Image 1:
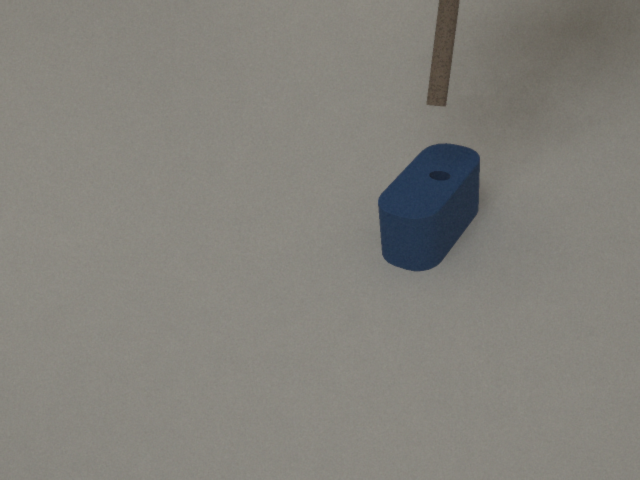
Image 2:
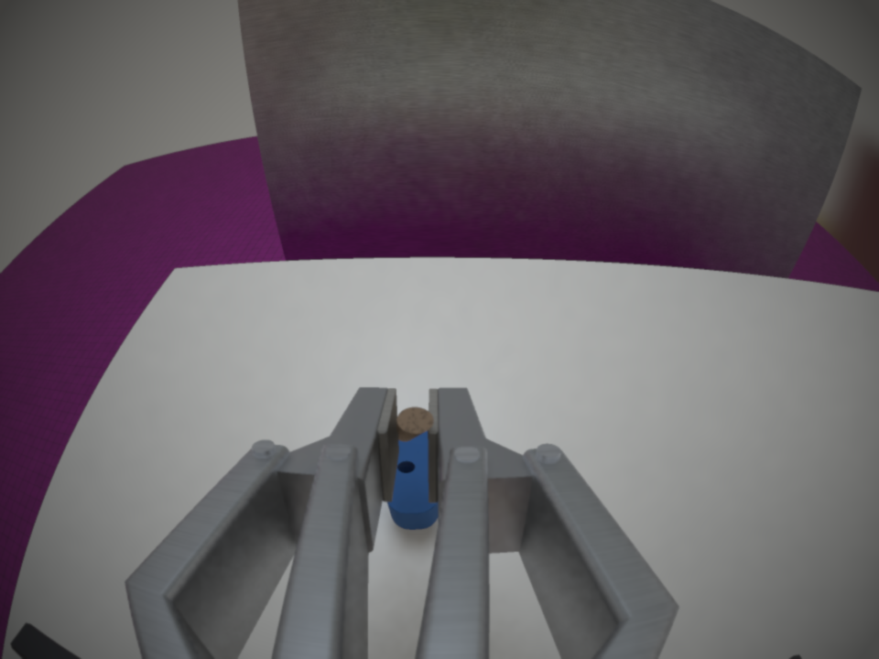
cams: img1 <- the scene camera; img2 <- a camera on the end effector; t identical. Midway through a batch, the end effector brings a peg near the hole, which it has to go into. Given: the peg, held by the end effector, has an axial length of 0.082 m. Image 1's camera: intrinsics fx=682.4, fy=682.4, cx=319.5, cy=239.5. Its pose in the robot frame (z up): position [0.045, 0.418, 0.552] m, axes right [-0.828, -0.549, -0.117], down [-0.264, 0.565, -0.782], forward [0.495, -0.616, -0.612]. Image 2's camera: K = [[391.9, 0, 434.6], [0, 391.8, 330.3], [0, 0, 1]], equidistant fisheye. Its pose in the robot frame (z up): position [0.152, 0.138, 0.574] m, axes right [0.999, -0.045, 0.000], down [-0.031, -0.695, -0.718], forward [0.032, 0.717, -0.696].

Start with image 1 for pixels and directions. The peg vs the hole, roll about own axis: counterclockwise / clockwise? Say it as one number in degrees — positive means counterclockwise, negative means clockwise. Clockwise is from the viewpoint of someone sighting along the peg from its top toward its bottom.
-3
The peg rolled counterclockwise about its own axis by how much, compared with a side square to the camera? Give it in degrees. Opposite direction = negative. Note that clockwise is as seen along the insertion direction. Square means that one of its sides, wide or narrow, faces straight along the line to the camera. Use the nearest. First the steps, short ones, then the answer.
Across its bottom, its midline runs from x=427, y=105 to x=445, y=106
Square to the camera, that would run from x=425, y=104 to x=446, y=106
So it's rolled about 27° clockwise
Answer: -27
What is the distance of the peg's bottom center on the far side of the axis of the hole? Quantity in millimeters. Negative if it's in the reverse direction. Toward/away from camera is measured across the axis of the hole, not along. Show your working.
Image 1: bottom at x=436, y=105, hole at x=439, y=175
Image 2: bottom at x=404, y=435, hole at x=406, y=467
Let g be the gap along the axis, d the offset away from image 1's camera, and s the offset to the right in image 1
s ≈ -1.0 mm
In image 1 it looks 24.7 mm out along the axis: 0.84 g + 0.55 d = 24.7
In image 2 it looks 13.0 mm out along the axis: 0.44 g - 0.85 d - 0.3 s = 13.0
Solving: g = 29.3 mm, d = 0.2 mm
Answer: 0.2
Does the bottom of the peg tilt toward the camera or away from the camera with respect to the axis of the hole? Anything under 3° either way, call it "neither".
toward
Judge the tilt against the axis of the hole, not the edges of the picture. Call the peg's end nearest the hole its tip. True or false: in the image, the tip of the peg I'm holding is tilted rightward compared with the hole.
False
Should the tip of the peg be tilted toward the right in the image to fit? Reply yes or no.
yes
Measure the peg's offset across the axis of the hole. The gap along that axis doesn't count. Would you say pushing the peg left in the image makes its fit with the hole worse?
Yes
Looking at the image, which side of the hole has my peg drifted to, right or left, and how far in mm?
Left, 1.0 mm
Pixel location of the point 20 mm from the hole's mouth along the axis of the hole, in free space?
x=439, y=129
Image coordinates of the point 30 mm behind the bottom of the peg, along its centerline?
x=447, y=17
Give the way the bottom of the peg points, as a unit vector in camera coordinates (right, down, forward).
[-0.09, 0.98, 0.20]
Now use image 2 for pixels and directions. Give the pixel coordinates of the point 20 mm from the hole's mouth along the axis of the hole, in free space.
x=403, y=446
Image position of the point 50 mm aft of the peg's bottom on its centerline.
x=409, y=428
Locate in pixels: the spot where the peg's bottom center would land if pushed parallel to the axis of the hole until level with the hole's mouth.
x=408, y=466
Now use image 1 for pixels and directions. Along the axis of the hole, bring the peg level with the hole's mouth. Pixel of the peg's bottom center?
x=437, y=175
